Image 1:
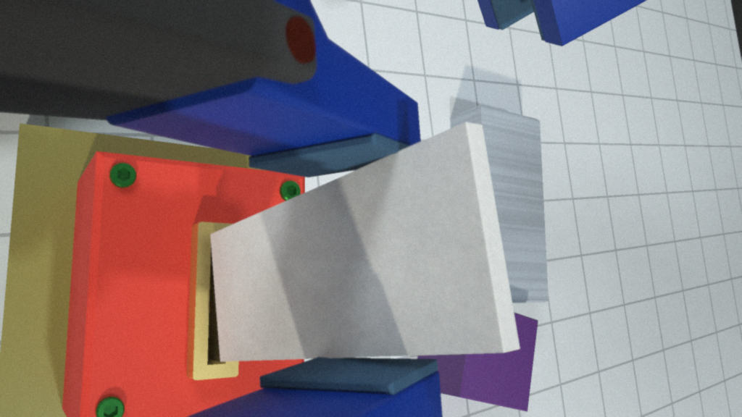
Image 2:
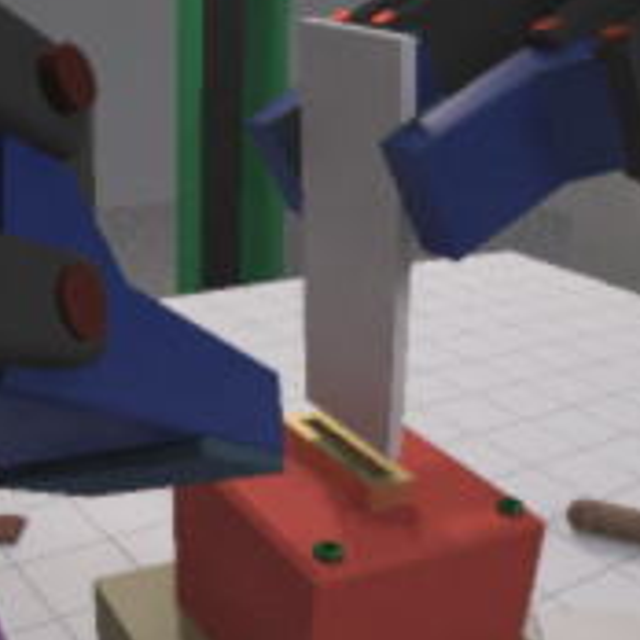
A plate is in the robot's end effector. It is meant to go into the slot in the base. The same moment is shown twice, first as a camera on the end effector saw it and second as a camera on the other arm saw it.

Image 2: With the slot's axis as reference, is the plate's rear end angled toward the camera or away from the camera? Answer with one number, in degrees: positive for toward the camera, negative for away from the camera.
8

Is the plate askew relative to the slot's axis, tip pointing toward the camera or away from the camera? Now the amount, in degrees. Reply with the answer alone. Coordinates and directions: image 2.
away, 8°

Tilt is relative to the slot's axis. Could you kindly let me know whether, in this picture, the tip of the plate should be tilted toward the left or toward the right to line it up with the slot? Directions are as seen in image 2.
The tip should be tilted toward the left.

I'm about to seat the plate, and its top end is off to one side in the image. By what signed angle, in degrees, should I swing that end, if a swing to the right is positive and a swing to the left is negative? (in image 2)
2°

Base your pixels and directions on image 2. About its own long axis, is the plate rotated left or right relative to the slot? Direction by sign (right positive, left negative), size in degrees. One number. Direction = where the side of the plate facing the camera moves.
5

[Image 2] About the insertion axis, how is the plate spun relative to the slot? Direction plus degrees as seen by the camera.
CCW 5°

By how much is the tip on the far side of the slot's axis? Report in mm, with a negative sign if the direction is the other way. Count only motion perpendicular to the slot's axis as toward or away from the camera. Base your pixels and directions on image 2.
-0.2

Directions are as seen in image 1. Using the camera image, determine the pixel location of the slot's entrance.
(218, 299)

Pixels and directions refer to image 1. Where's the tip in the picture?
(221, 296)

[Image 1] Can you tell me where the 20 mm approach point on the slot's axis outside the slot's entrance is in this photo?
(248, 298)

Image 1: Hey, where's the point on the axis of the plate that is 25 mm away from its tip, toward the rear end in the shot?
(276, 283)

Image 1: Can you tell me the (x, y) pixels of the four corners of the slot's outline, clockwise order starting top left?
(211, 235), (228, 236), (225, 363), (207, 365)

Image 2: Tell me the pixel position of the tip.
(350, 426)

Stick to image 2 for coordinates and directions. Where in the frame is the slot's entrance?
(344, 445)

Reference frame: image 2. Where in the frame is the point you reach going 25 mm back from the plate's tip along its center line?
(353, 313)

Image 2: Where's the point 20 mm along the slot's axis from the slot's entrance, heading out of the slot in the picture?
(351, 352)

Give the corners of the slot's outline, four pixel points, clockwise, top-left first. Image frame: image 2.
(299, 420), (317, 417), (394, 474), (375, 478)

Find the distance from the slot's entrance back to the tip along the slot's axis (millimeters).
4.3 mm

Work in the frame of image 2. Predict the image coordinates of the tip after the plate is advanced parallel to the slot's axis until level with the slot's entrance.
(349, 446)

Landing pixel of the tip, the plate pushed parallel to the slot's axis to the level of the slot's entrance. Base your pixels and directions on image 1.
(215, 296)
